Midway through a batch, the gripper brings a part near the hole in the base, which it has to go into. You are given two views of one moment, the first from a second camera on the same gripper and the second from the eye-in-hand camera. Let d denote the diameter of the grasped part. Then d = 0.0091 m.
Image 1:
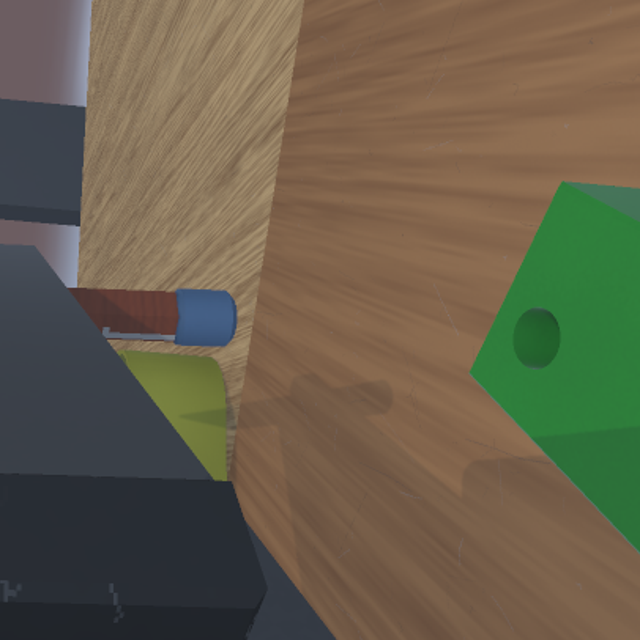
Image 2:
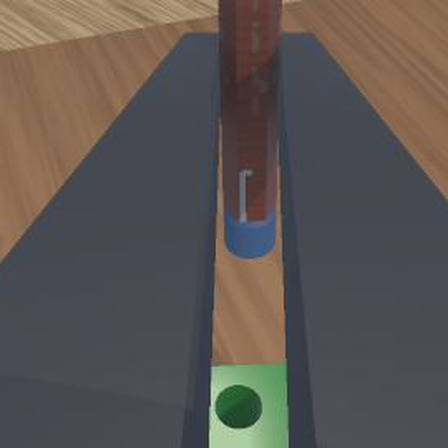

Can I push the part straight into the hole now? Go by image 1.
No. Swing the part's back end 3 degrees toward the top of the picture, pivoting on its leading end. Shift the part 1.1 mm toward the top of the picture and 1.9 mm to the far side. Then push it straight in.
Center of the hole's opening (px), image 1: (535, 338)
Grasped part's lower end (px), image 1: (229, 318)
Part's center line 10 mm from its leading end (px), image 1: (167, 316)
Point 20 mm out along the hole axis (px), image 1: (417, 328)
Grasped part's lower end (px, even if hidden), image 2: (249, 242)
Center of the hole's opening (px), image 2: (238, 406)
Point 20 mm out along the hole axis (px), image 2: (242, 347)
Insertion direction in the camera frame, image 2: [-0.04, 0.84, 0.54]
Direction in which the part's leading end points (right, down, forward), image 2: [0.00, 0.83, 0.55]
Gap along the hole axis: 52.0 mm
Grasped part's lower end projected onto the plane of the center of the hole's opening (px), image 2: (239, 415)
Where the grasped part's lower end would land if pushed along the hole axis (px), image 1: (543, 345)
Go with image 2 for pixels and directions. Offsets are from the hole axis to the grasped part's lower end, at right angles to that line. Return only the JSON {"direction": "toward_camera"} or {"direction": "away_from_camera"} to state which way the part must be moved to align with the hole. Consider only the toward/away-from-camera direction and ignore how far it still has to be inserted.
{"direction": "away_from_camera"}
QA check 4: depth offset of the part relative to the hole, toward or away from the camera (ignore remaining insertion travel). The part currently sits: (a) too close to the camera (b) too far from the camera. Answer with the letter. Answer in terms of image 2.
a
